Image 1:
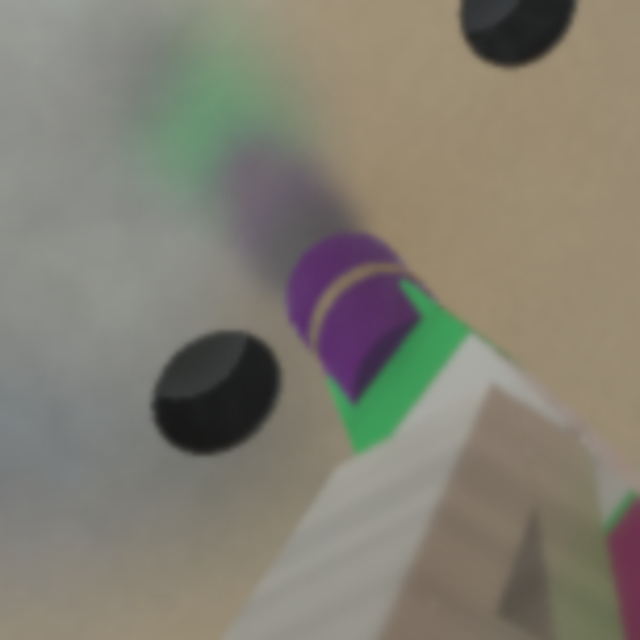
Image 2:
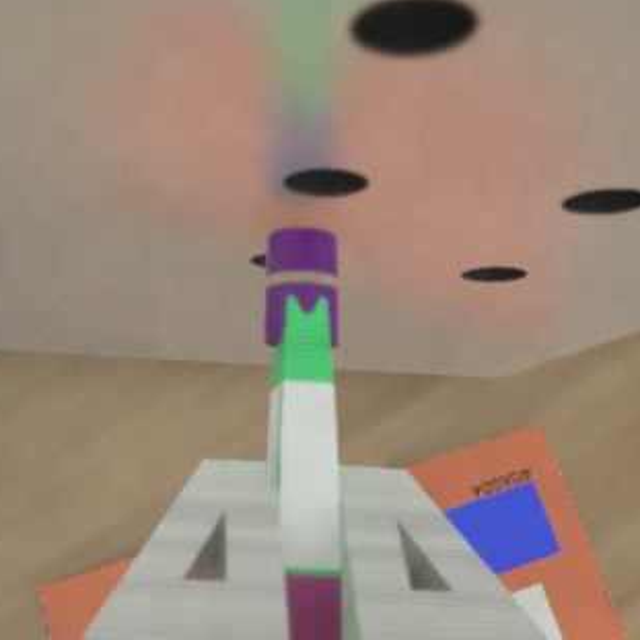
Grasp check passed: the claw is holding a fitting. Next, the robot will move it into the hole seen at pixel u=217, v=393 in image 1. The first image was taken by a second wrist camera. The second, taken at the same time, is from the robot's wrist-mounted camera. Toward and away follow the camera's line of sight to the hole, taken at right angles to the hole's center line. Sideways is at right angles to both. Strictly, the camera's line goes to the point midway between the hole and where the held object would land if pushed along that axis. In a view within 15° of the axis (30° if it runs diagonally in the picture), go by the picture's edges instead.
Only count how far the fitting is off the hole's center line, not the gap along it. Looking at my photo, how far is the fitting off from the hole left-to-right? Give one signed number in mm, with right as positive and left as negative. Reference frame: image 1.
+7 mm
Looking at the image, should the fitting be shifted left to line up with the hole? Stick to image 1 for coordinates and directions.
Yes
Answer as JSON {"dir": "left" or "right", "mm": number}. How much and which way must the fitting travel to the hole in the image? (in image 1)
{"dir": "left", "mm": 7}
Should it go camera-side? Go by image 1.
No.
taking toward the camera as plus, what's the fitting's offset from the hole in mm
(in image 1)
+2 mm
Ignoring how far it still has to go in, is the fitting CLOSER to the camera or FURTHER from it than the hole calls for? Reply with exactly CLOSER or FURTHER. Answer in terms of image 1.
CLOSER
